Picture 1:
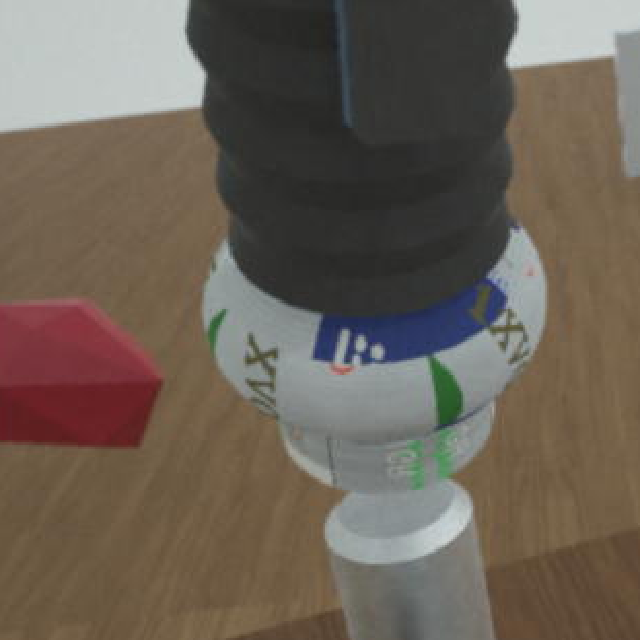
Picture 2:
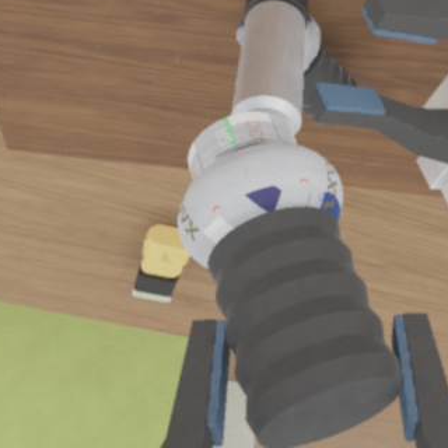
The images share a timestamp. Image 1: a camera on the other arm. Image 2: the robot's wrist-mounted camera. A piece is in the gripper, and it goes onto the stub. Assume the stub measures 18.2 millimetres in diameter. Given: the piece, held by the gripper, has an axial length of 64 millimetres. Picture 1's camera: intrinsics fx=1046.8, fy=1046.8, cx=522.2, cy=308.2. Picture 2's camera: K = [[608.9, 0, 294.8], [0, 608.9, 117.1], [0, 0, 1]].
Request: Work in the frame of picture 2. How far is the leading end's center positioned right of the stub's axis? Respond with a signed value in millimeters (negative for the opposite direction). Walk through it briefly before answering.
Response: Leading end at (241, 149), stub at (265, 126)
Gap along the axis ≈ 9.8 mm
Pushed straight on, it lands at (245, 120)
Its miss has a component of 21.1 px left
Scale that way ≈ 3.91 px/mm
Offset = 21.1 / 3.91 = 5.4 mm
=> -5.4
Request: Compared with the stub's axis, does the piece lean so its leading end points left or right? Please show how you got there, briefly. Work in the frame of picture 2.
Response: Leading end at (241, 149)
50 mm back along its center line: (306, 341)
If it were straight, that would be at (215, 354)
The difference has a component of 89.0 px right
At about 5.27 px/mm, that's 89.0 / 5.27 = 16.9 mm
Its rear end leans asin(16.9 / 50) = 20° that way, so its leading end points left
=> Left
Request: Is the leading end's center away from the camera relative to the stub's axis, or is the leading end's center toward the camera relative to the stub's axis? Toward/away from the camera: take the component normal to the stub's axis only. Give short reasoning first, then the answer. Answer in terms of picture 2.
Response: Picture 2: leading end at (241, 149), stub at (265, 126)
Picture 1: leading end at (387, 410), stub at (396, 502)
Let g be the gap along the axis, d the offset away from picture 2's camera, and s the offset to the right in picture 2
s ≈ -5.4 mm
In picture 2 it looks 6.3 mm out along the axis: 0.75 g + 0.66 d + 0.02 s = 6.3
In picture 1 it looks 1.2 mm across the axis (right is positive): -1.0 d + 0.05 s = 1.2
Solving: g = 9.8 mm, d = -1.5 mm
=> Toward
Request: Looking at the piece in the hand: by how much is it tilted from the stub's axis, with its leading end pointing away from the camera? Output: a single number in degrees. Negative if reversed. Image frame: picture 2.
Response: 3
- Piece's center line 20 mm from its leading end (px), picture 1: (377, 288)
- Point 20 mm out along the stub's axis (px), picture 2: (259, 190)
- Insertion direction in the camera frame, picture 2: [0.04, -0.74, 0.67]
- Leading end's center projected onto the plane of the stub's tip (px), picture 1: (400, 477)
